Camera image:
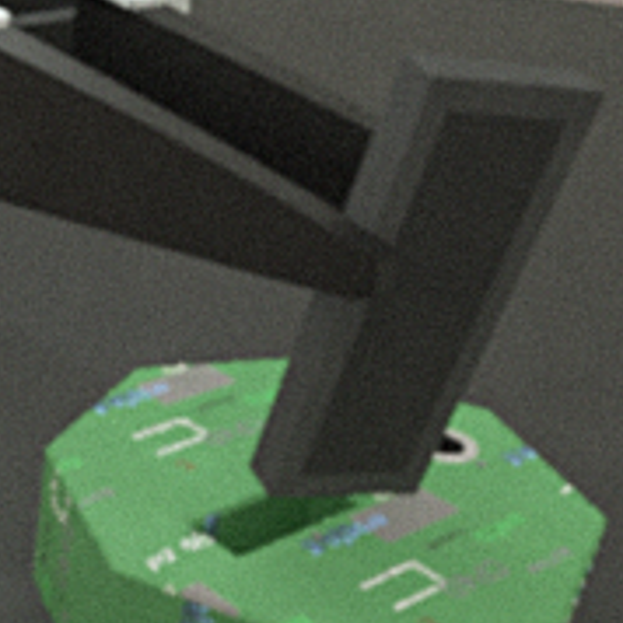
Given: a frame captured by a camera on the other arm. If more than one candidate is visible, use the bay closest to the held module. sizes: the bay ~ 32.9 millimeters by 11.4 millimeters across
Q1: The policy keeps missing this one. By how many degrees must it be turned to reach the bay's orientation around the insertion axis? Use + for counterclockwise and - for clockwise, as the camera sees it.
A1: 21.2°
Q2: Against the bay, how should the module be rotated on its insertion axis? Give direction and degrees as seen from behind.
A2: Anticlockwise 21.2°
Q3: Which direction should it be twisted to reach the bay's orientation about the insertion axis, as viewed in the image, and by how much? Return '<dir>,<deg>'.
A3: counterclockwise,21.2
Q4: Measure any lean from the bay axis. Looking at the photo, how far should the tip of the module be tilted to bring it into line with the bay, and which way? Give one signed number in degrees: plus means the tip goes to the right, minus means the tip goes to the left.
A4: 8.2°
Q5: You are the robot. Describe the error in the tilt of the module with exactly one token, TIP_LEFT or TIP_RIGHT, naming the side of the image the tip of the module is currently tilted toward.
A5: TIP_LEFT
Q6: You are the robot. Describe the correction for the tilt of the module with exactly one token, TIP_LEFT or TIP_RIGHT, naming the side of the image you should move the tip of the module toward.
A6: TIP_RIGHT
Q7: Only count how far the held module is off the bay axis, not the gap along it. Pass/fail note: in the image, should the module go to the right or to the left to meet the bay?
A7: To the left
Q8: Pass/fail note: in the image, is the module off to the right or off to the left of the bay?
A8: Off to the right
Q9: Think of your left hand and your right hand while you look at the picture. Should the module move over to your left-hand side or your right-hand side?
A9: It should move over to the left-hand side.
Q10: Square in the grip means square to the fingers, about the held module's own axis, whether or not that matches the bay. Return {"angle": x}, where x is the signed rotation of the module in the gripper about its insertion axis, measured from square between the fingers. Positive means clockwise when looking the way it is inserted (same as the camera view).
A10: {"angle": 21.5}
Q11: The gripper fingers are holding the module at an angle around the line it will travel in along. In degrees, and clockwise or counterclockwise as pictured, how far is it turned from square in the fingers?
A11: 21.5 degrees, clockwise
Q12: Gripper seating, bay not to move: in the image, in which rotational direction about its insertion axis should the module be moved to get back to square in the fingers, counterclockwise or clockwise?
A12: Counterclockwise
